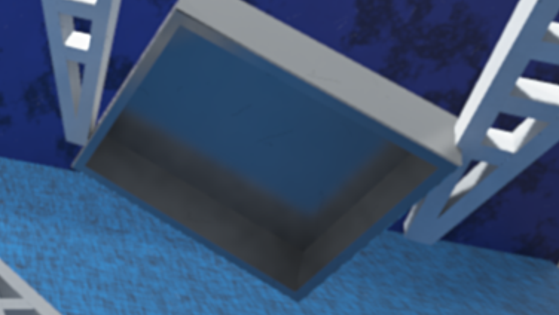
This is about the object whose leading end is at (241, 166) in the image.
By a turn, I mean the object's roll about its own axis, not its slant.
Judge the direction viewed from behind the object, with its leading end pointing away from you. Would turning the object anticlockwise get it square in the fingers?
No
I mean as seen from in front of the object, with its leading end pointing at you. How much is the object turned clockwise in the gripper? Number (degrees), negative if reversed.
+18
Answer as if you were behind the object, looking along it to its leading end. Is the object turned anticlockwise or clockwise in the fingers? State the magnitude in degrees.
Anticlockwise, 18 degrees
